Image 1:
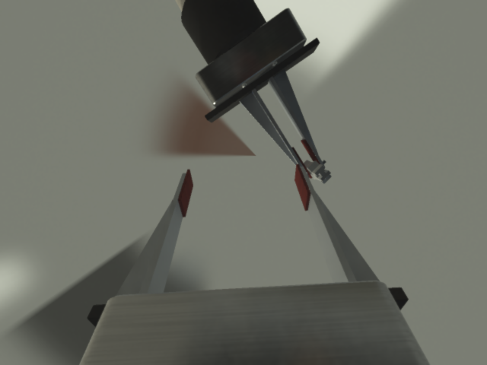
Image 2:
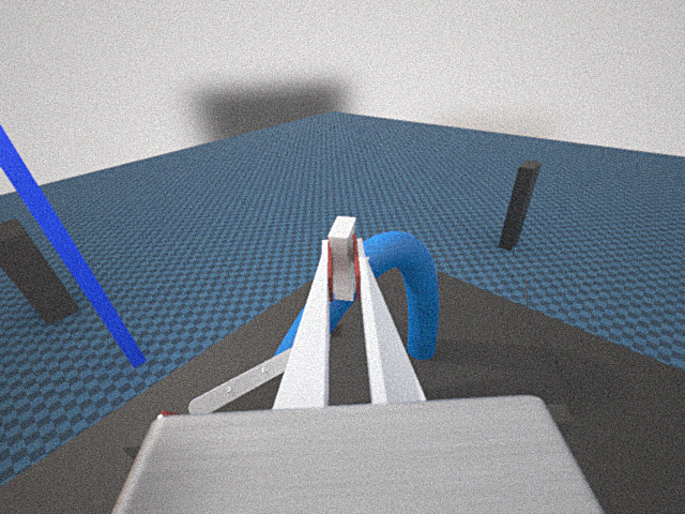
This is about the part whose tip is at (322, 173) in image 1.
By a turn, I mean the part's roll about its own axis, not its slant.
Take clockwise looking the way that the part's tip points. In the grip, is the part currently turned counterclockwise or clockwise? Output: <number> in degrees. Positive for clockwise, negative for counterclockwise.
13

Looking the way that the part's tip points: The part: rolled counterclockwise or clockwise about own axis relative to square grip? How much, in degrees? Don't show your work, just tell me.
13° clockwise

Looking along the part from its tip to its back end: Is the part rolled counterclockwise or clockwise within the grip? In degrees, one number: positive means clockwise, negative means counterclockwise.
-13

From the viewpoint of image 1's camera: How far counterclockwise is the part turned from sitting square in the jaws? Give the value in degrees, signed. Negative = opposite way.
13
